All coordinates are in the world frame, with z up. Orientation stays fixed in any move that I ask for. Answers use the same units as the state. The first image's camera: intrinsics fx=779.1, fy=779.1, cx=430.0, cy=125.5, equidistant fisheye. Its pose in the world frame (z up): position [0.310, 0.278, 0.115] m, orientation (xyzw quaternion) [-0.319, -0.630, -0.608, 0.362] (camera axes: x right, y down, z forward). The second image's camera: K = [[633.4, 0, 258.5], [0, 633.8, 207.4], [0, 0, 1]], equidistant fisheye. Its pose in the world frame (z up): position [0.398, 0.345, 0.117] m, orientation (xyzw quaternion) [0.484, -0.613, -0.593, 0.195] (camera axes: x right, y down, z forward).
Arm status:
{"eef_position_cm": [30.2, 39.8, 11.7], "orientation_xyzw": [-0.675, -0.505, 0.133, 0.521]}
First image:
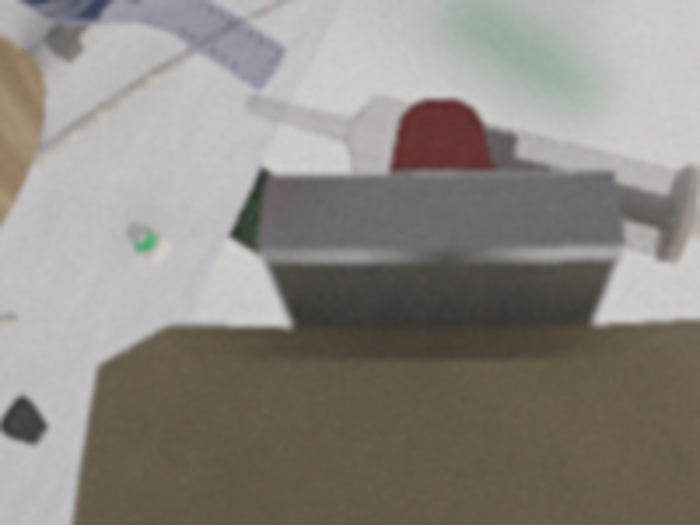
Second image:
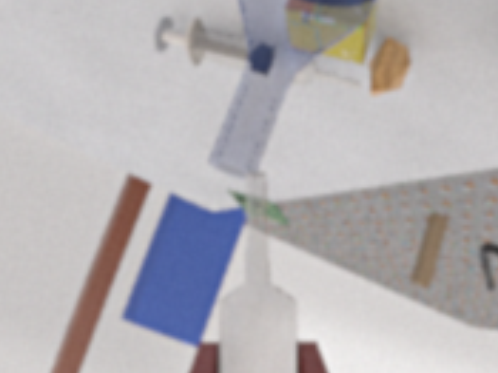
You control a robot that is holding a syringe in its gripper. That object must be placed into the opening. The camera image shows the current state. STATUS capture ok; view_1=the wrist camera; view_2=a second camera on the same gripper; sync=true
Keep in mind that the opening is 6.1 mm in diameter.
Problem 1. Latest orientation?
[-0.675, -0.505, 0.133, 0.521]

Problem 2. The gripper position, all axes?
[30.2, 39.8, 11.7]
